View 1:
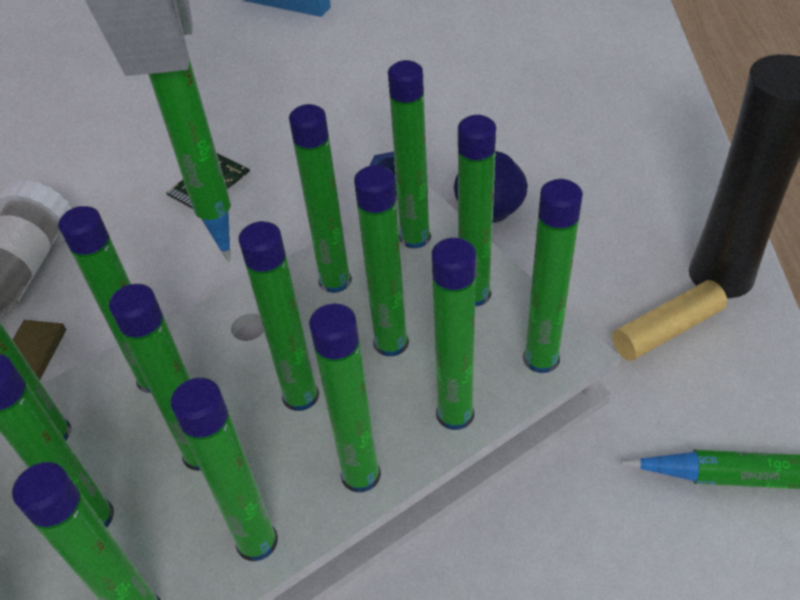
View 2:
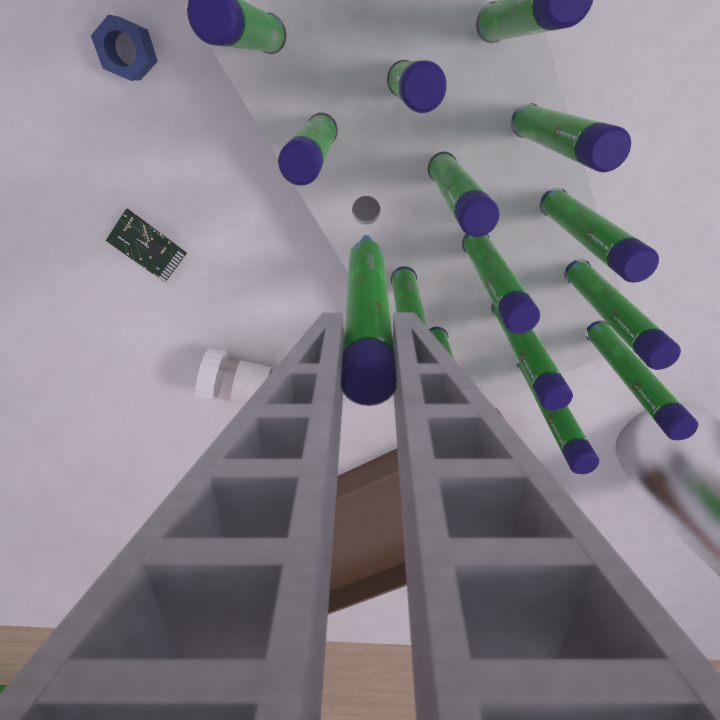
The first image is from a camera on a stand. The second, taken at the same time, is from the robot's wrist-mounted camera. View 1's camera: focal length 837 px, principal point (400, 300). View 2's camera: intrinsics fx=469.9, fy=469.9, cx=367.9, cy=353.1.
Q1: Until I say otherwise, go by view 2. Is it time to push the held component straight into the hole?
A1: Yes. It's lined up and straight, so slide it straight in.
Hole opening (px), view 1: (248, 327)
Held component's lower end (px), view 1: (228, 260)
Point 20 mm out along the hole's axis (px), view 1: (237, 289)
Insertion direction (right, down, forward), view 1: [0.06, 0.65, 0.76]
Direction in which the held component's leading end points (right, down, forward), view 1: [0.05, 0.65, 0.76]
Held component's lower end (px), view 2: (366, 234)
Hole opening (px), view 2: (366, 210)
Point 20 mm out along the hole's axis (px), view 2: (366, 223)
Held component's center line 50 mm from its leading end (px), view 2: (367, 289)
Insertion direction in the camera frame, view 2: [0.00, -0.52, 0.85]
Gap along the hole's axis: 34.0 mm
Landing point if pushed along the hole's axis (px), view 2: (366, 210)
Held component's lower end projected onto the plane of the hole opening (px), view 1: (249, 326)
